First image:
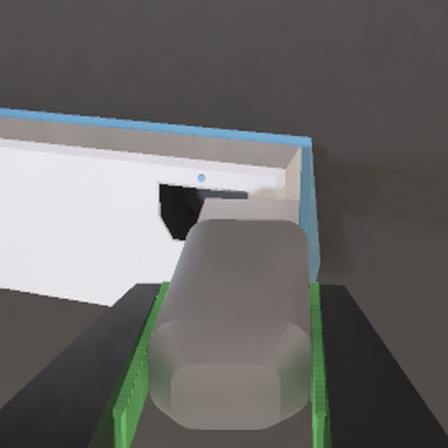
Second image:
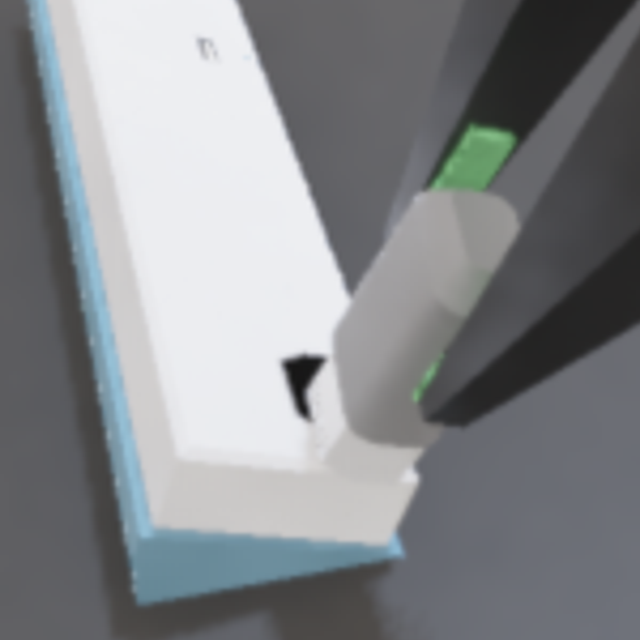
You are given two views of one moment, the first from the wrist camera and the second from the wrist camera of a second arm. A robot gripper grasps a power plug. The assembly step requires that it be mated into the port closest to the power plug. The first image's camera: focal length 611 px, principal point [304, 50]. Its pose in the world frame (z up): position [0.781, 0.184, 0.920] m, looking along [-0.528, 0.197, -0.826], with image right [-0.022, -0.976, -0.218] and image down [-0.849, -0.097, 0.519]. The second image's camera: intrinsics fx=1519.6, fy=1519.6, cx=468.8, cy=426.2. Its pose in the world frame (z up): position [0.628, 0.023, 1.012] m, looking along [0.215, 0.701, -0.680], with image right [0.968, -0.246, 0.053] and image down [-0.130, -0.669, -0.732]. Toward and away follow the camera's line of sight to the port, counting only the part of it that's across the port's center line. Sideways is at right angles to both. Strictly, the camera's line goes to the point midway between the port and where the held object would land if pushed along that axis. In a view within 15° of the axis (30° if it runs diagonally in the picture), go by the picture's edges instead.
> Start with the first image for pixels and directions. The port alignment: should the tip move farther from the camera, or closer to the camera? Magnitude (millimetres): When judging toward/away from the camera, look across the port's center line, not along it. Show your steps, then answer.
The first image: tip at [252, 226], port at [202, 216]
The second image: tip at [349, 431], port at [324, 392]
Let g be the gap along the axis, d the offset away from the first image's camera, and s the offset to the right in the first image
s ≈ 11.3 mm
In the first image it looks -6.0 mm out along the axis: 0.57 g + 0.82 d - 0.05 s = -6.0
In the second image it looks -4.7 mm out along the axis: 0.82 g + 0.07 d - 0.56 s = -4.7
Solving: g = 2.7 mm, d = -8.5 mm
So: 8.5 mm farther
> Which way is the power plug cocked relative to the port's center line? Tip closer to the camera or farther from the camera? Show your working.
Tip at [252, 226]
50 mm back along its center line: [229, 371]
If it were straight, that would be at [158, 367]
The difference has a component of 35.5 px closer to the camera
At about 4.93 px/mm, that's 35.5 / 4.93 = 7.2 mm
Its tail end leans asin(7.2 / 50) = 8° that way, so its tip points farther from the camera
So: farther
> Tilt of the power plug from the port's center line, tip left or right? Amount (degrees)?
11 deg left
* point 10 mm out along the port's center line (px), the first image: [185, 235]
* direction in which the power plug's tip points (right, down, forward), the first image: [-0.01, -0.19, 0.98]
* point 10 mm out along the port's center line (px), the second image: [342, 351]
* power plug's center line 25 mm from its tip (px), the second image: [407, 349]
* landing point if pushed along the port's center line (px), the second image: [344, 442]
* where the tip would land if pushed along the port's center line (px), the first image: [255, 220]
